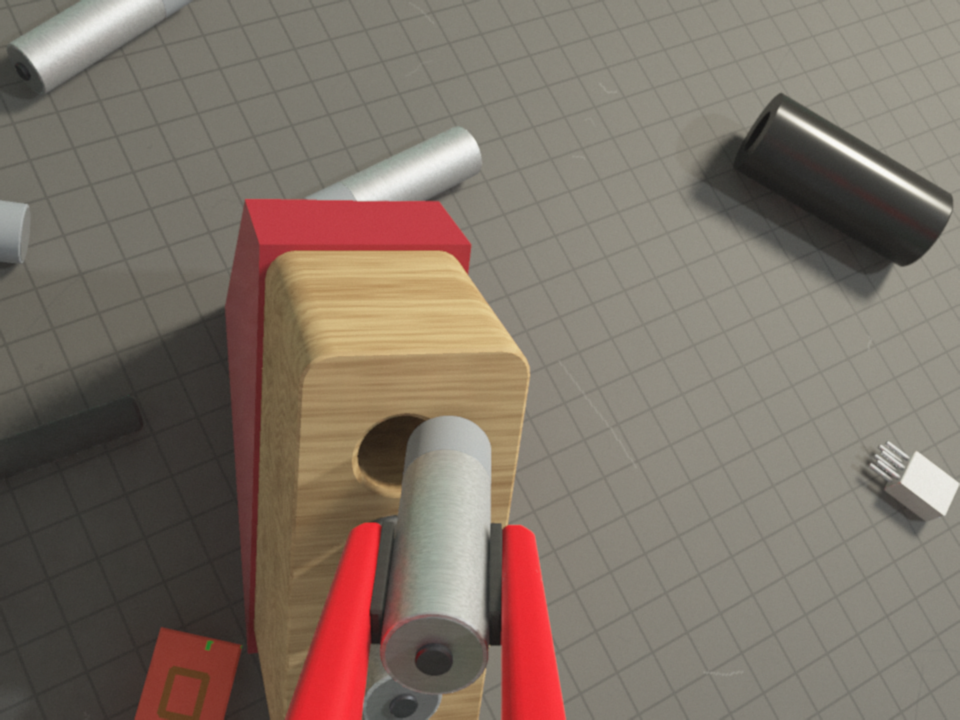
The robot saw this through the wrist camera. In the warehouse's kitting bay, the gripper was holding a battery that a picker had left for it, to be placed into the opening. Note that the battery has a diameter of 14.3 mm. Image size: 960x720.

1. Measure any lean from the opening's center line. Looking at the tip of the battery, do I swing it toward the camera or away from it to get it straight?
Toward

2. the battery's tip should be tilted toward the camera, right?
yes

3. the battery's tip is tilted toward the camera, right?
no

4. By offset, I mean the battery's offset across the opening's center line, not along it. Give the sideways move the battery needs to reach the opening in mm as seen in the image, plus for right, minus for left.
-7.7 mm

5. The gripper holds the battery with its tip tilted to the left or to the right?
The tip is tilted to the right.
